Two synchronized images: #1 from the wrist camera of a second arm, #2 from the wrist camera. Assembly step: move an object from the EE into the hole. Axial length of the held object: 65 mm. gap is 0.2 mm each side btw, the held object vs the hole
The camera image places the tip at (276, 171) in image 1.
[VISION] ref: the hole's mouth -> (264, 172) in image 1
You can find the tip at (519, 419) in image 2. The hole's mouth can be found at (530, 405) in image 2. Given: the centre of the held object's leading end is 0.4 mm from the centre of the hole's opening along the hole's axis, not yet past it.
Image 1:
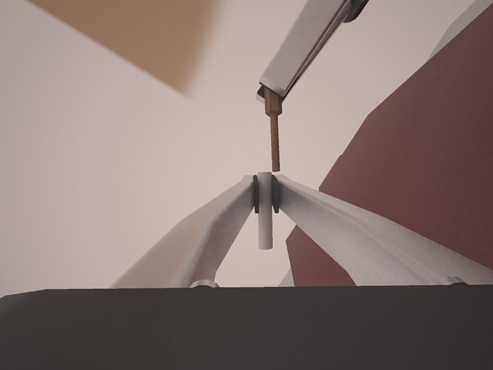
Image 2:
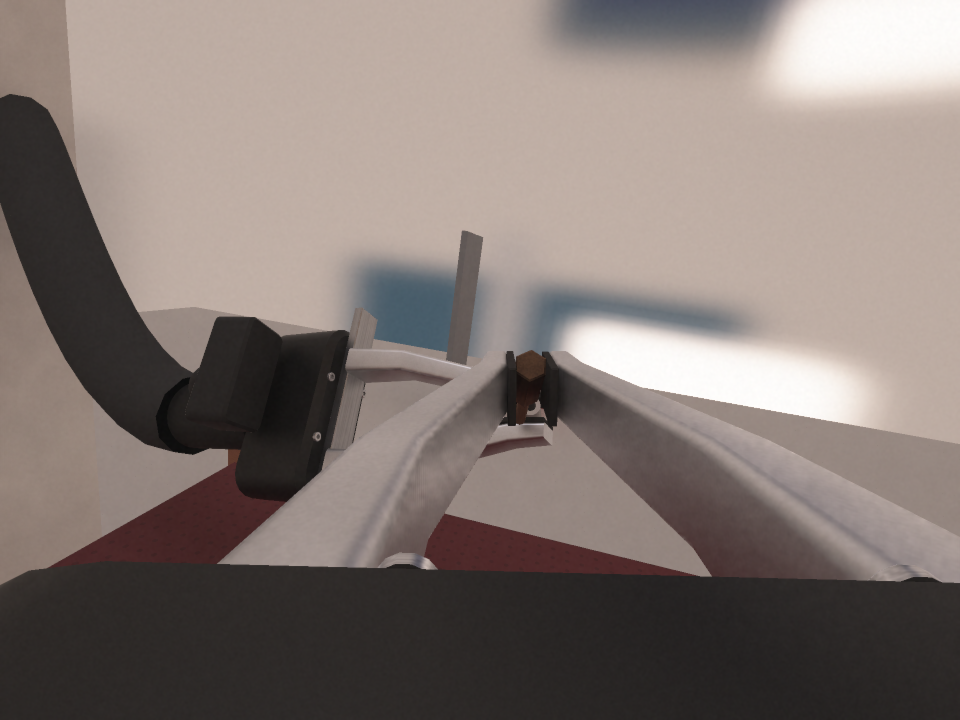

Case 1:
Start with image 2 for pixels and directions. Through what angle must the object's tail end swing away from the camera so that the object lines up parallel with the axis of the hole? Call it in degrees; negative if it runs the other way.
1

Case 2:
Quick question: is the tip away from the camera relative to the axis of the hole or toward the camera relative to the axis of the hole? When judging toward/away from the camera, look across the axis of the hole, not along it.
Toward

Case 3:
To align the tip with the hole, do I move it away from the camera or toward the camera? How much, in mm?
Away, 6 mm

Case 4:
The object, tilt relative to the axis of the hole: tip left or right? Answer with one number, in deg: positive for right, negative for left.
-7

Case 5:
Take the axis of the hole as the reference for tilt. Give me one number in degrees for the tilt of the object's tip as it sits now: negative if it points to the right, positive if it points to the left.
+7°
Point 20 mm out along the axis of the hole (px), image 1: (263, 140)
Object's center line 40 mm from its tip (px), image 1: (273, 109)
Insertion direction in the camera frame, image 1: [0.02, 1.00, 0.01]
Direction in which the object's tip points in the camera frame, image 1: [0.03, 0.99, -0.11]
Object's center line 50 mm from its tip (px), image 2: (527, 381)
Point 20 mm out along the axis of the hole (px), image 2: (528, 391)
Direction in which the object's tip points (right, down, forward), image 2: [0.04, 0.38, 0.92]
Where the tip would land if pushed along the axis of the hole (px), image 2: (519, 419)
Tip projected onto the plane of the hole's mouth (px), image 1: (276, 171)
